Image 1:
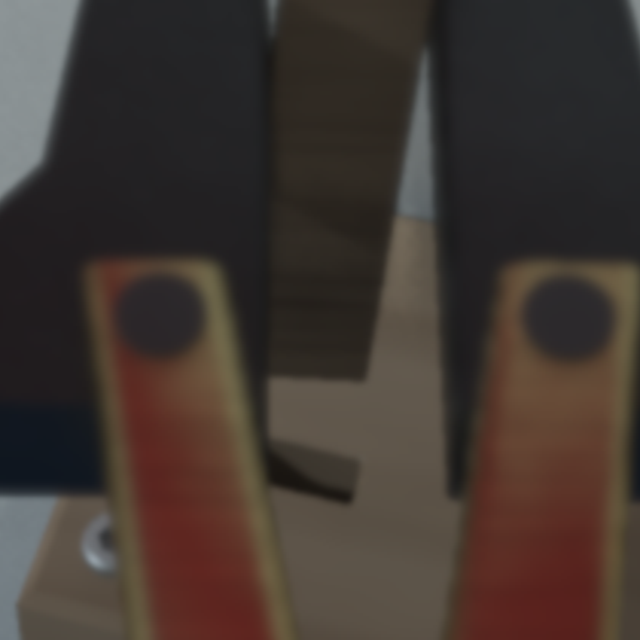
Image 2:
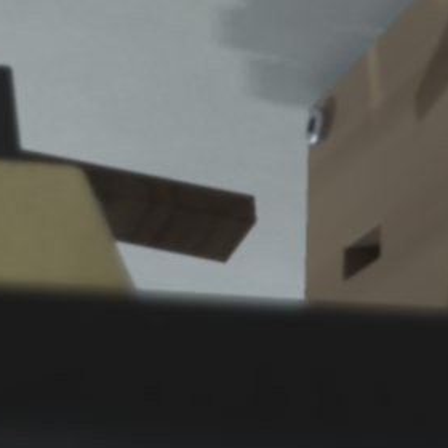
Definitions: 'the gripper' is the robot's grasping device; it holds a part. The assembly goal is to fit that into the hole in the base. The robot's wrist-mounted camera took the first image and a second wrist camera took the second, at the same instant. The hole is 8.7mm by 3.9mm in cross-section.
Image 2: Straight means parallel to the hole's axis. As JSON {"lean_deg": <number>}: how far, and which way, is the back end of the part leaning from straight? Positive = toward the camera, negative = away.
{"lean_deg": 3}
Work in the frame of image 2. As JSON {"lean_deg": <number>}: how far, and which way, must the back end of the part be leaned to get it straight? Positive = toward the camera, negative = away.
{"lean_deg": -3}
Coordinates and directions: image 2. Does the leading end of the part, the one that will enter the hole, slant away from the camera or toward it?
away
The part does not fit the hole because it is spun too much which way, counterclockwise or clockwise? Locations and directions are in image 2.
counterclockwise
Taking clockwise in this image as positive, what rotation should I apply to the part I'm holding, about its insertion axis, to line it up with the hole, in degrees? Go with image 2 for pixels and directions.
+15°
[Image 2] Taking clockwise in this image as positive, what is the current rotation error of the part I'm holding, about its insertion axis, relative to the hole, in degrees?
-15°
